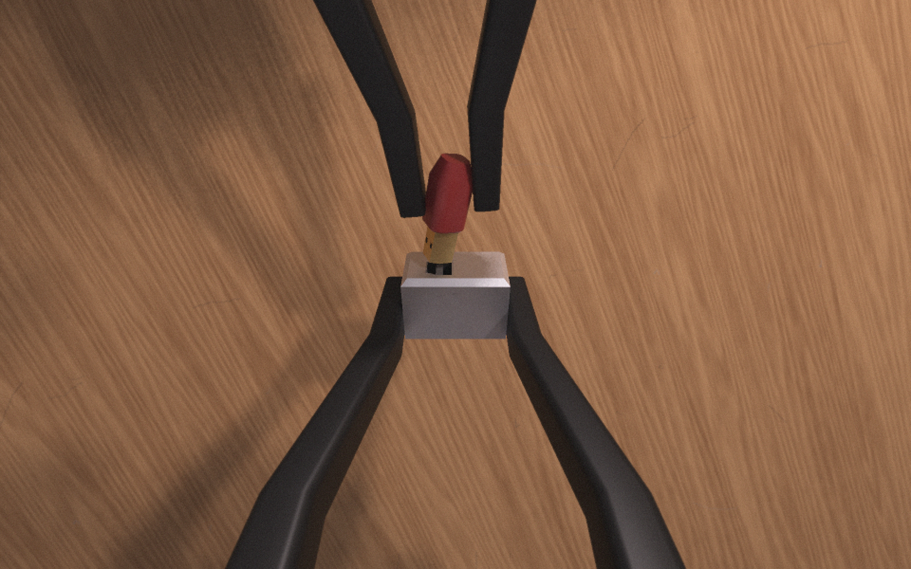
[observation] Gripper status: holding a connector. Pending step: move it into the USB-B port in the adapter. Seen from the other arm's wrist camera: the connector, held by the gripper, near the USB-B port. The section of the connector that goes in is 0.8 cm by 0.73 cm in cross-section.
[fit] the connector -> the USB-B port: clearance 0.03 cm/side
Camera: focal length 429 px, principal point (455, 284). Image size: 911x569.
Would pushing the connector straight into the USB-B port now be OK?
Not yet. Tilt the connector's rear end 11 degrees left, pivoting on its tip. Turn it 26 degrees clockwise, as seen from its rear end. Shift the connector 1 mm right and 1 mm closer to the camera. Then push it straight in.
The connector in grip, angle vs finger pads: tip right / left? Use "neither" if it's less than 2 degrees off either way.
Left
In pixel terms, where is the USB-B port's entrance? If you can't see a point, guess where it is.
(439, 267)
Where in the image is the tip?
(436, 257)
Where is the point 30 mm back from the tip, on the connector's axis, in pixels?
(453, 168)
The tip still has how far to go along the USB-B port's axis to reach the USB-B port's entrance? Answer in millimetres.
3 mm
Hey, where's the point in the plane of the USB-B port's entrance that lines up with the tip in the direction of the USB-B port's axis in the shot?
(436, 265)
